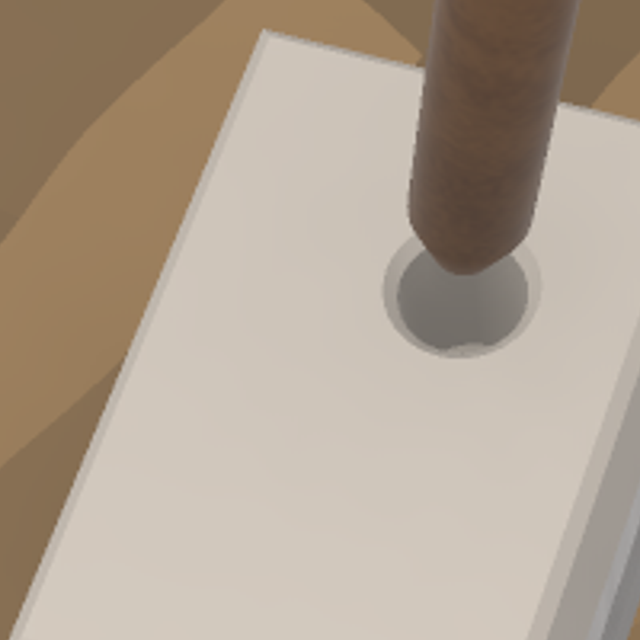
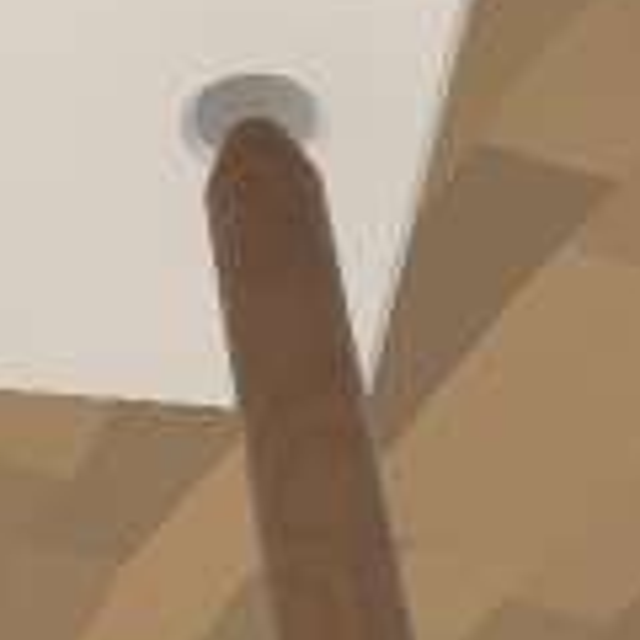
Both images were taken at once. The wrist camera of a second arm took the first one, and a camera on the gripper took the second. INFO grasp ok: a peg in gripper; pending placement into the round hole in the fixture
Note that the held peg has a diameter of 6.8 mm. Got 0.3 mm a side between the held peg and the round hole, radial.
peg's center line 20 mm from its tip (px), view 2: [303, 414]
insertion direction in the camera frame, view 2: [0.00, -0.75, 0.66]
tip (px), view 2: [254, 140]
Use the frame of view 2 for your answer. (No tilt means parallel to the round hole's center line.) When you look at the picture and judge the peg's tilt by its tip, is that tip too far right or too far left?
The tip is too far left.
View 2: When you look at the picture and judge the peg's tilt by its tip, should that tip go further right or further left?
The tip should go further right.
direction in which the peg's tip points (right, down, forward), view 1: [-0.04, 0.35, 0.94]
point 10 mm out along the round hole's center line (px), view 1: [452, 191]
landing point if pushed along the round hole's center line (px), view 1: [465, 267]
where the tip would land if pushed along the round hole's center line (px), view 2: [255, 111]
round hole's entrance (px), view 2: [256, 127]
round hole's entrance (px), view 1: [462, 287]
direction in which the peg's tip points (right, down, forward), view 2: [-0.14, -0.74, 0.66]
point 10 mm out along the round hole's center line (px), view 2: [254, 256]
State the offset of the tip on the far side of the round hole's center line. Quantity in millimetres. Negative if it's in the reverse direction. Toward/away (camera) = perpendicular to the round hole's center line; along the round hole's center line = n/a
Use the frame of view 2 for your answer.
-1.3
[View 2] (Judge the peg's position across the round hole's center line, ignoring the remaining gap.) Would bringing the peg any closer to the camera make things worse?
Yes
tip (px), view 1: [463, 245]
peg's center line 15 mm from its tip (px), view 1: [490, 95]
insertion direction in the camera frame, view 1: [0.09, 0.37, 0.93]
